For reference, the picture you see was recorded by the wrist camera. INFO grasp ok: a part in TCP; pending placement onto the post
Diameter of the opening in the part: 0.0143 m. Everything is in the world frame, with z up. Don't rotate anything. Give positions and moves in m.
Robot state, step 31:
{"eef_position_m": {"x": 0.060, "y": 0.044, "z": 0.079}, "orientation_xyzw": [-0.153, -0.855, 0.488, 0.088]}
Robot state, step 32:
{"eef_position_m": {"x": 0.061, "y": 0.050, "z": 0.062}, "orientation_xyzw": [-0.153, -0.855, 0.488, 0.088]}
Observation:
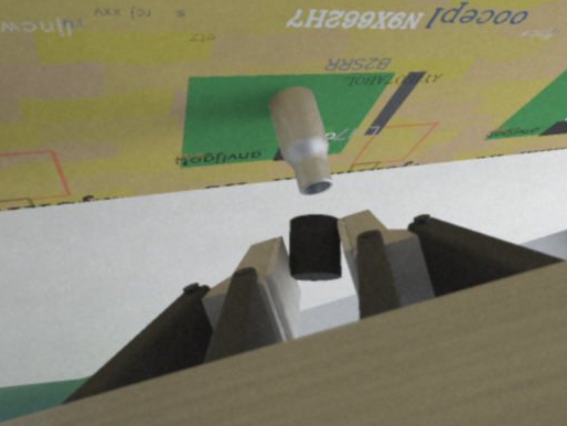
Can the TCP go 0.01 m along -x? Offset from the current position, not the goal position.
{"x": -0.010, "y": 0.000, "z": 0.000}

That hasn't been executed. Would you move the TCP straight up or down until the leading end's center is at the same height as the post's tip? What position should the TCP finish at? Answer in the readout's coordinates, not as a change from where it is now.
{"x": 0.061, "y": 0.050, "z": 0.050}

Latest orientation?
[-0.153, -0.855, 0.488, 0.088]

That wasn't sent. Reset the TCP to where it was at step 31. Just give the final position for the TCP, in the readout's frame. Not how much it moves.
{"x": 0.060, "y": 0.044, "z": 0.079}
